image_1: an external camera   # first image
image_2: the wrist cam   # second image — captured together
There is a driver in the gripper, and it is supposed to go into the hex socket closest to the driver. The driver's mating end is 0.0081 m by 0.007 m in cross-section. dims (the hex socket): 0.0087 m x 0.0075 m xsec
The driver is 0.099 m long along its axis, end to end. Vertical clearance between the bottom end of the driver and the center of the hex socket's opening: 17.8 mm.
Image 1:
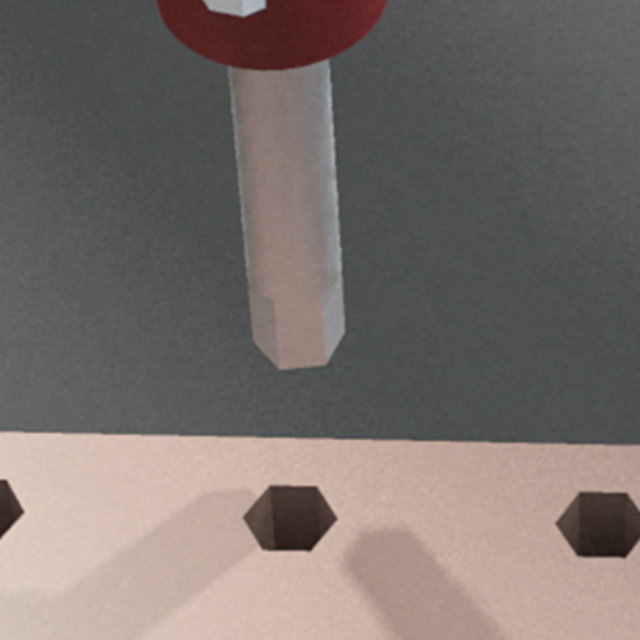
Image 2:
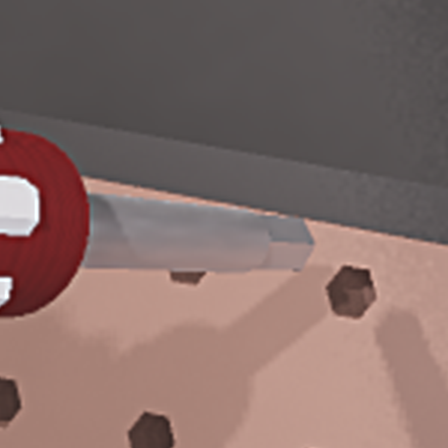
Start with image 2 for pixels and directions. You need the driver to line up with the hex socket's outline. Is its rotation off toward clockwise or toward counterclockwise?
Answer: It's off toward counterclockwise.

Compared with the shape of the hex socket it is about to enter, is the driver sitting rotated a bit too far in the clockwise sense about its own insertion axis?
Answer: No

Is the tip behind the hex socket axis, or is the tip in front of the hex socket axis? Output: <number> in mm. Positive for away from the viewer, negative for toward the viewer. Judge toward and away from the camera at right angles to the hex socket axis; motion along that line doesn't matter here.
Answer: -2

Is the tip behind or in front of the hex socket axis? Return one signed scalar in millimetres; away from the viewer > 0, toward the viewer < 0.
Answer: -2
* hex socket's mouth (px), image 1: (290, 518)
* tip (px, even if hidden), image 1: (299, 339)
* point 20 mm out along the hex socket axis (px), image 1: (278, 373)
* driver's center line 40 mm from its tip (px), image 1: (275, 23)
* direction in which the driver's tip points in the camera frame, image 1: [-0.03, 0.69, 0.73]
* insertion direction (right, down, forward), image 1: [-0.02, 0.71, 0.70]
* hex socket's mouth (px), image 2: (351, 292)
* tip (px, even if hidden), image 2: (291, 244)
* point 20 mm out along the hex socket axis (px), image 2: (264, 285)
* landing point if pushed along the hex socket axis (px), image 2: (366, 254)
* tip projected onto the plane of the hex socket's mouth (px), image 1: (308, 467)
